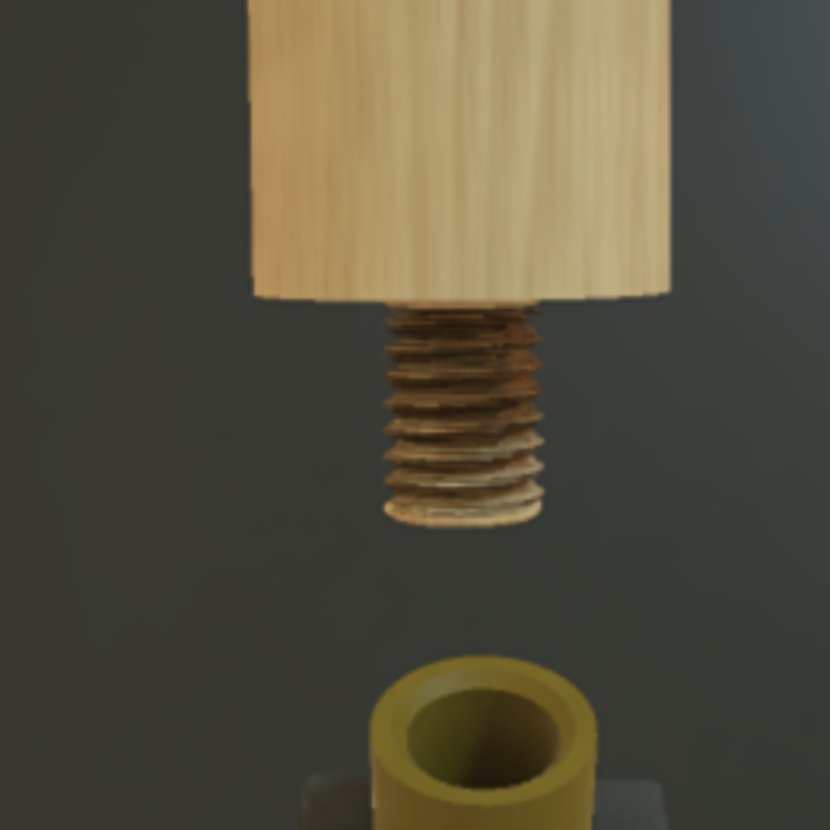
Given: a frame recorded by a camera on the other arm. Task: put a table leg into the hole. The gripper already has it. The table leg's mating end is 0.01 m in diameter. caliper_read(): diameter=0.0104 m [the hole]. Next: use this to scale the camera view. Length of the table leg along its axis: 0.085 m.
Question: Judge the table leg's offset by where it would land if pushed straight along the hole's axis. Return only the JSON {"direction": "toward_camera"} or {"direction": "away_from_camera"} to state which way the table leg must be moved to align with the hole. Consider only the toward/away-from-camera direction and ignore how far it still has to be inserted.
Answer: {"direction": "toward_camera"}
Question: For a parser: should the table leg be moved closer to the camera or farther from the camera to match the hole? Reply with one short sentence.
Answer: It should be moved closer to the camera.
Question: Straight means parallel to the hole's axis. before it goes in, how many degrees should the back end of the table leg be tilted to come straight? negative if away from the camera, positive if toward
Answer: +21°
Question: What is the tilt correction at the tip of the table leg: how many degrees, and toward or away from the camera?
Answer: 21° away from the camera
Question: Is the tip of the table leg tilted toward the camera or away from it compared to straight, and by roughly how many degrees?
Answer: Toward the camera, 21°
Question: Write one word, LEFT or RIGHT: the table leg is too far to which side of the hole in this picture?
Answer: LEFT
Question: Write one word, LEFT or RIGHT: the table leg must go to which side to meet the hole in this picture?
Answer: RIGHT
